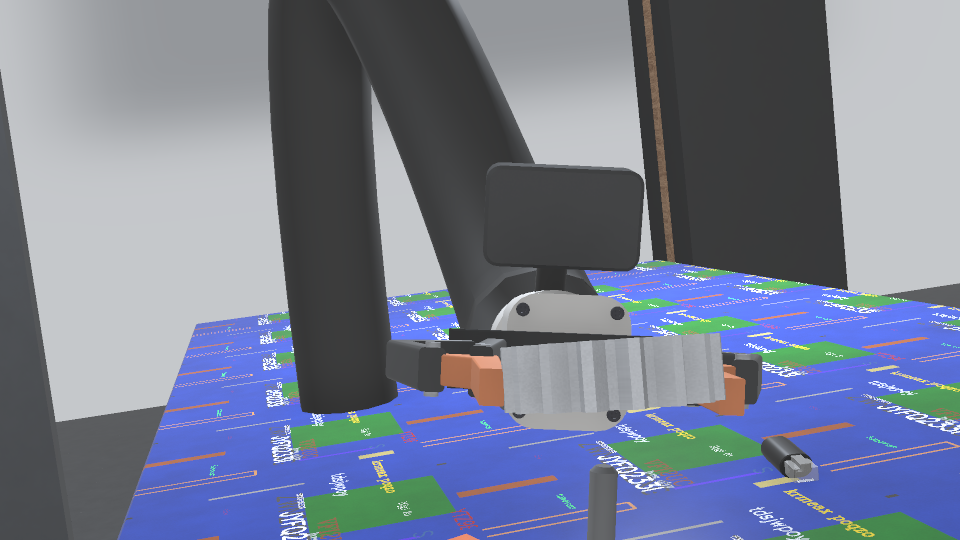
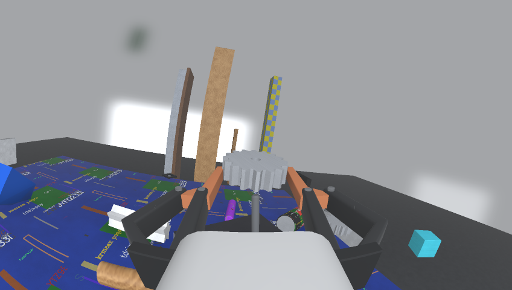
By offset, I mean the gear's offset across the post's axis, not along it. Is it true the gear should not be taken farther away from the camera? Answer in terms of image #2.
Yes
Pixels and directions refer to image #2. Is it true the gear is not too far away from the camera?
No
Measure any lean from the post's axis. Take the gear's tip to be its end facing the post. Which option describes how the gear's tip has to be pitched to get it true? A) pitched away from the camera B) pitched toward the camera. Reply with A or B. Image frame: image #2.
B
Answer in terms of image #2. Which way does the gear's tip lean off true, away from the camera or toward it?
Away
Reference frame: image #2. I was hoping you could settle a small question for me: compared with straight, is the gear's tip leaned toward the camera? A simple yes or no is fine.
No
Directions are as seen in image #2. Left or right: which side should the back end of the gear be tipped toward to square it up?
Left
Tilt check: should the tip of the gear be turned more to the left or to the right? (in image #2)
right
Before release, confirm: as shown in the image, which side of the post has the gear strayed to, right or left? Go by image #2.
Left
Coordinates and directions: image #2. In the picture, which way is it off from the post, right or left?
left
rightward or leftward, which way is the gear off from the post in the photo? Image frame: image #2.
leftward
